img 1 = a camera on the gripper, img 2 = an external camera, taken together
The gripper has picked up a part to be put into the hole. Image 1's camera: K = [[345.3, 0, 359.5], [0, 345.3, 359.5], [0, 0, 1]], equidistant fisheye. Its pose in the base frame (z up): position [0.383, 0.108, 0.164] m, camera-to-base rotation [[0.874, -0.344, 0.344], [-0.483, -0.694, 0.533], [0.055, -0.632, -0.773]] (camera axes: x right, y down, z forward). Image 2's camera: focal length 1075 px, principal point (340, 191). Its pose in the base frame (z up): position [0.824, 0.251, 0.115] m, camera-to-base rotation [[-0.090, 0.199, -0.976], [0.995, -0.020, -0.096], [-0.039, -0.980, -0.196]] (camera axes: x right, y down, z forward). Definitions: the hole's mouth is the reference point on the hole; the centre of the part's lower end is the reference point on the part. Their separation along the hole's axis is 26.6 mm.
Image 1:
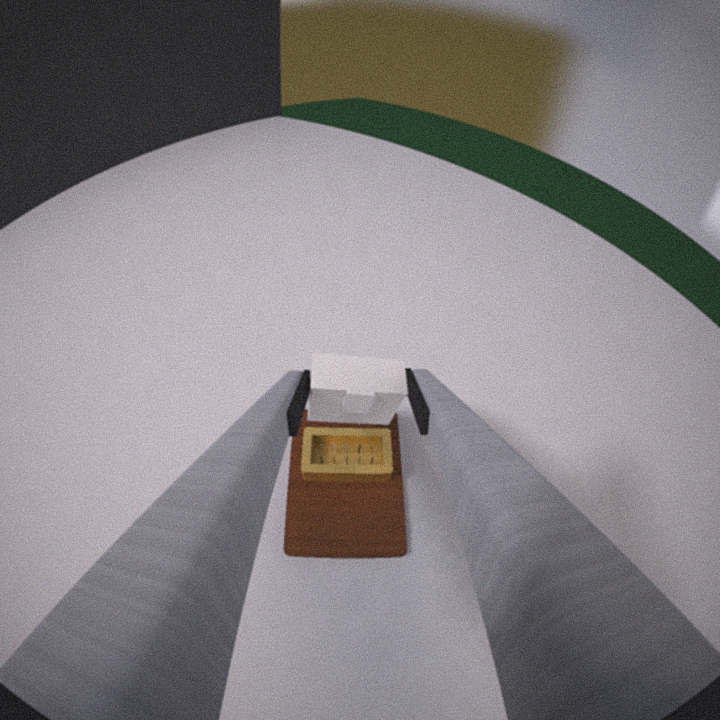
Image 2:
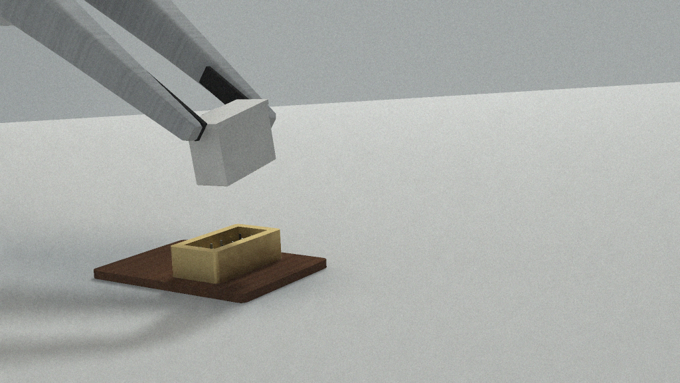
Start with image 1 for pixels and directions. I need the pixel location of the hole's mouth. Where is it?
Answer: (347, 449)

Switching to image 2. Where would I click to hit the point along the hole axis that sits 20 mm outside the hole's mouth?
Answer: (223, 187)

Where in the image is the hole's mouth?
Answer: (226, 237)

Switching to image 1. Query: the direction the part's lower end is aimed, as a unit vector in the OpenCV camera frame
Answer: [-0.20, 0.61, 0.77]

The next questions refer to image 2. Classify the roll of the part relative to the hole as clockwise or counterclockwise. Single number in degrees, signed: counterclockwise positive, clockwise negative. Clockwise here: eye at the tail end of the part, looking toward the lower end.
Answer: 2.7

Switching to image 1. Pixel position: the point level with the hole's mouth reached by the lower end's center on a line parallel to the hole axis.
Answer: (346, 436)

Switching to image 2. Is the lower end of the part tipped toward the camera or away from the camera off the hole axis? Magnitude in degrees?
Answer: 5.9 deg away

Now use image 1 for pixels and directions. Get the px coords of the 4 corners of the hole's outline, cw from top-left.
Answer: (311, 434), (382, 435), (383, 465), (310, 463)

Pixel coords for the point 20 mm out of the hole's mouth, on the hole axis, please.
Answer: (348, 430)

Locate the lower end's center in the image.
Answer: (348, 407)

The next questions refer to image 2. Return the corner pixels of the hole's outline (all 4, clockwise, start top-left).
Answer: (183, 244), (238, 226), (267, 230), (214, 249)

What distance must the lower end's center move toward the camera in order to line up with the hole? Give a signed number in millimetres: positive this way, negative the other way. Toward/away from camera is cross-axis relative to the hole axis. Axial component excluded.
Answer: -4

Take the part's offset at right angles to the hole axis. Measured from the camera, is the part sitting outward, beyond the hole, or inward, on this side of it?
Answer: Inward

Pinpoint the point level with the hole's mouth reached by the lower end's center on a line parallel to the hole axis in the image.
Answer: (241, 238)

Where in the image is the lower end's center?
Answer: (237, 172)

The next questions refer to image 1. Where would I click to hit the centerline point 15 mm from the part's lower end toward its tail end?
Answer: (355, 387)

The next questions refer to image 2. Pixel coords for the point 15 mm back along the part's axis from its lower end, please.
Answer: (230, 134)

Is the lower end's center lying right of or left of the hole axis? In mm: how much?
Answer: 6 mm right

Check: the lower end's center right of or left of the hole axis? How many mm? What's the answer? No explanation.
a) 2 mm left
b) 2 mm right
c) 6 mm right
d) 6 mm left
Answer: c

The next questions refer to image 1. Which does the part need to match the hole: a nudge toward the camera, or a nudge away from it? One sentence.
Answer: It needs a nudge toward the camera.

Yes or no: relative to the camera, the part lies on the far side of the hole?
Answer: Yes
